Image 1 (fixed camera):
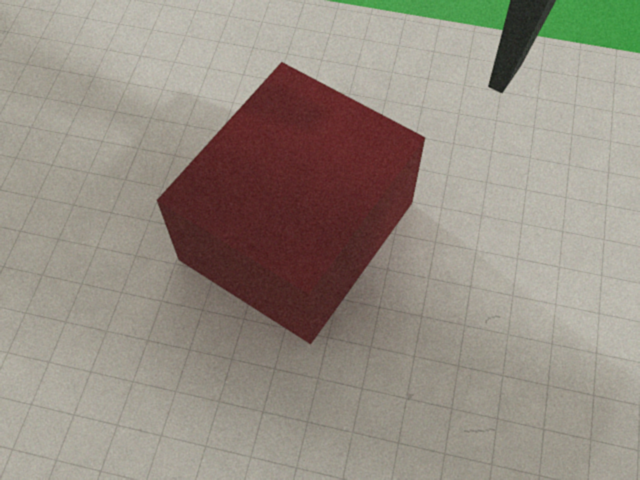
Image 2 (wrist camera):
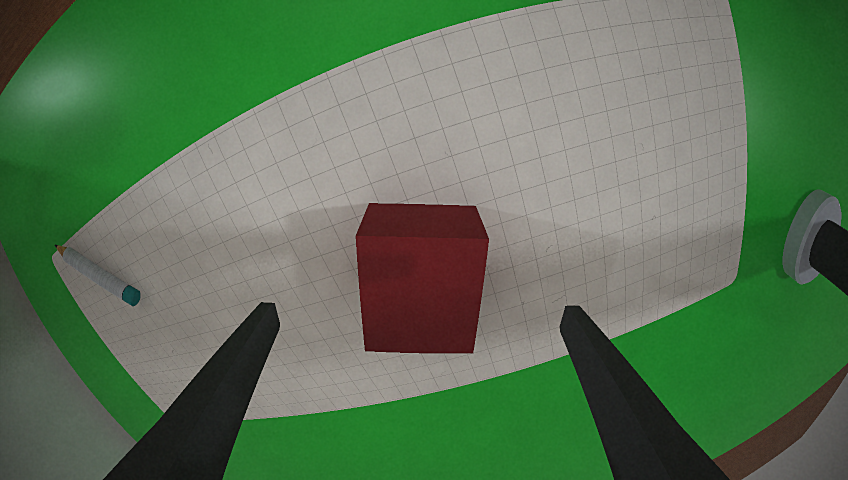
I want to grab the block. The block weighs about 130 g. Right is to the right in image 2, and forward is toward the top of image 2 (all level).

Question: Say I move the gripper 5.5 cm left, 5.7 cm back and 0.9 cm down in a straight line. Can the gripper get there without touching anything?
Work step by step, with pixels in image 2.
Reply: Path of the gripper's tip: [419, 319] to [297, 400]
Height above the table: 8.6 cm to 7.7 cm
Nothing is in the way.
Answer: Yes
